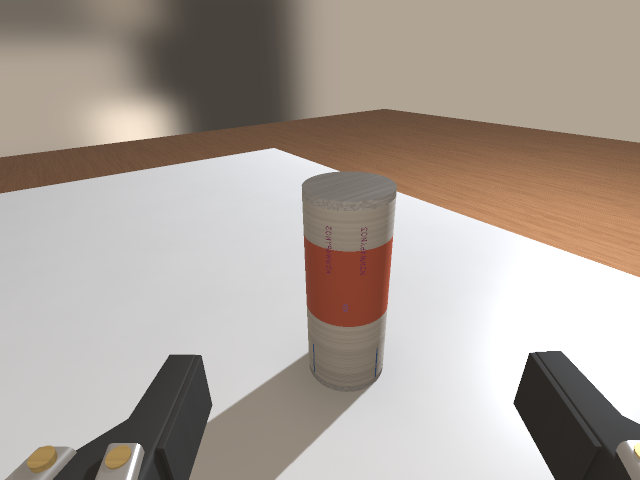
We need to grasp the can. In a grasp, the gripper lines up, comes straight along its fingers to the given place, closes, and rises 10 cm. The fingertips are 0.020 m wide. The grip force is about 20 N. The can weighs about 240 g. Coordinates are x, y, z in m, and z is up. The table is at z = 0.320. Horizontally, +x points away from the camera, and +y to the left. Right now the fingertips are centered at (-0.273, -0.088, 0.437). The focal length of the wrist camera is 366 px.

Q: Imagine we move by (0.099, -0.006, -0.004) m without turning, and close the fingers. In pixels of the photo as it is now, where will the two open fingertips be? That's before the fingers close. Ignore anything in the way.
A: (271, 237) and (438, 235)

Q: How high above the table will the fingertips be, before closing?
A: 0.113 m

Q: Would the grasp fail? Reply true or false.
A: true

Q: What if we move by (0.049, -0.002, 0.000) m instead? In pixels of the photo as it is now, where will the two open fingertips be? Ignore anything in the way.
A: (245, 284) and (464, 281)

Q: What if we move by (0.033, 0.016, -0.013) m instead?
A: (193, 336) and (426, 334)

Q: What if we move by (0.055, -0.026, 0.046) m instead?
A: (300, 167) and (546, 163)
